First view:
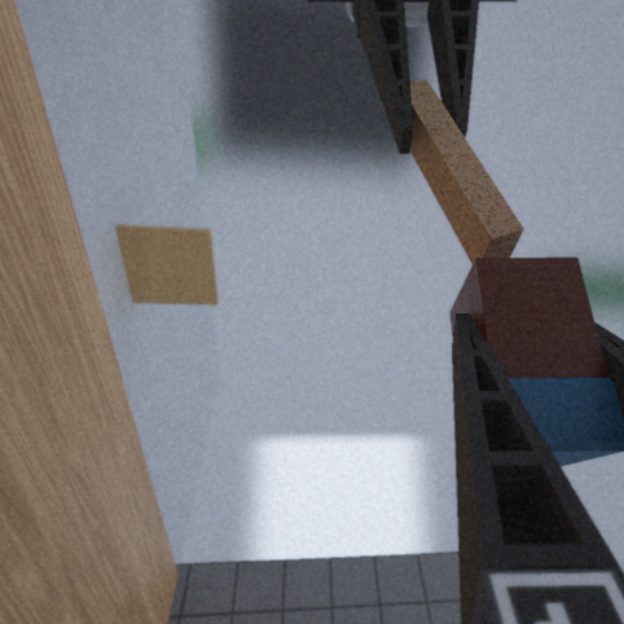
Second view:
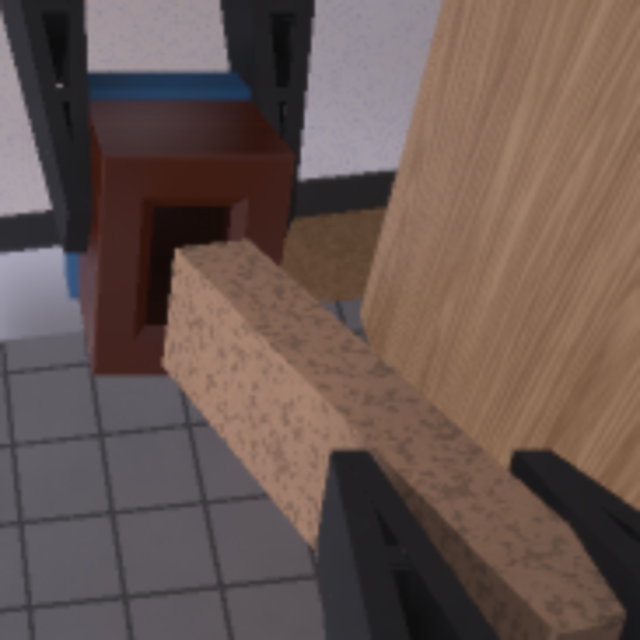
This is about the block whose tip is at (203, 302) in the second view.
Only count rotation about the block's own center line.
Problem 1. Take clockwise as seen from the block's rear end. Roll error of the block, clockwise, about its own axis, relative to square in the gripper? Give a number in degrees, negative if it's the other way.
+1
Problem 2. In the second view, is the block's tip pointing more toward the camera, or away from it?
away
